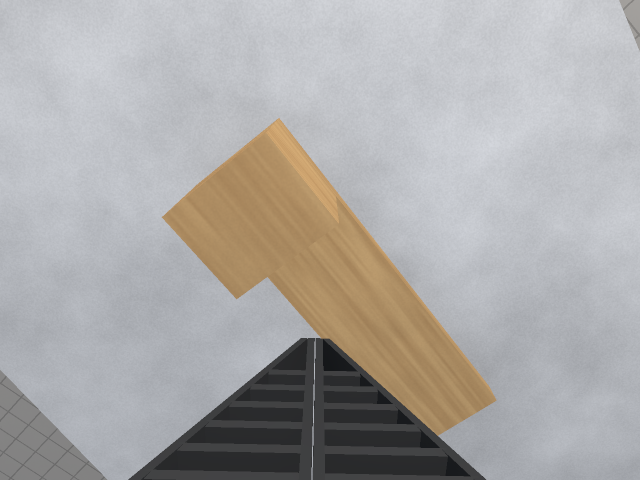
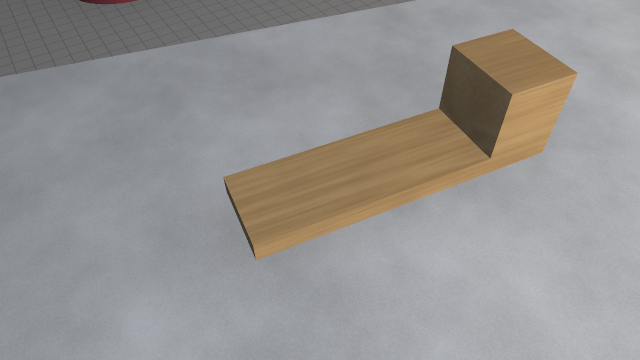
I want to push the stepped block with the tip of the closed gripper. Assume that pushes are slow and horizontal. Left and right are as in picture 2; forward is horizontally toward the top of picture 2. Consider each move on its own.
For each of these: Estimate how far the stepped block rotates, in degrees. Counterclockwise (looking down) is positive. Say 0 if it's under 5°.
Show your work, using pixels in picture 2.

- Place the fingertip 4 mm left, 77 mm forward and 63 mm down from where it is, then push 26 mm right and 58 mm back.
Center of mass: [440, 131]
Path: [424, 18] to [498, 78]
Looking along the push, its line passes 32 mm left of the center of mass.
Pushing on the left turns it clockwise.
Answer: -19

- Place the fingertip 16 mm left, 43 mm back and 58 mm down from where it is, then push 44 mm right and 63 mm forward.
Center of mass: [440, 131]
Path: [442, 164] to [512, 67]
Looking along the push, its line passes 16 mm right of the center of mass.
Pushing on the right turns it counterclockwise.
Answer: 25

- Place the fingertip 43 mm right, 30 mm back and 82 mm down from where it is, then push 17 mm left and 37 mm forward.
Center of mass: [440, 131]
Path: [565, 182] to [502, 126]
Looking along the push, its line passes 30 mm right of the center of mass.
Pushing on the right turns it counterclockwise.
Answer: 22

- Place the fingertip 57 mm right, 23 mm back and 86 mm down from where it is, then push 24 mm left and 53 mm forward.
Center of mass: [440, 131]
Path: [586, 176] to [500, 103]
Looking along the push, its line passes 46 mm right of the center of mass.
Pushing on the right turns it counterclockwise.
Answer: 35

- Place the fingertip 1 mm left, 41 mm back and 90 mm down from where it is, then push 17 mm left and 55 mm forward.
Center of mass: [440, 131]
Path: [462, 214] to [405, 130]
Looking along the push, its line passes 10 mm left of the center of mass.
Pushing on the left turns it clockwise.
Answer: -38

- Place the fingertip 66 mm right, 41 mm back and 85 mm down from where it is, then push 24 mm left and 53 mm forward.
Center of mass: [440, 131]
Path: [626, 205] to [529, 123]
Looking along the push, its line passes 46 mm right of the center of mass.
Pushing on the right turns it counterclockwise.
Answer: 21

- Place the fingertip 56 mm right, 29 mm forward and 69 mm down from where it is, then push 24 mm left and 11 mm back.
Center of mass: [440, 131]
Path: [557, 75] to [514, 89]
The line of the push goes through the center of mass.
That leaves almost no lever to turn it.
Answer: 0

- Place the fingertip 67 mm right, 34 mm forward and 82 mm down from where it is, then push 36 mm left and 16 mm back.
Center of mass: [440, 131]
Path: [568, 92] to [507, 112]
Looking along the push, its line passes 1 mm left of the center of mass.
That leaves almost no lever to turn it.
Answer: 0
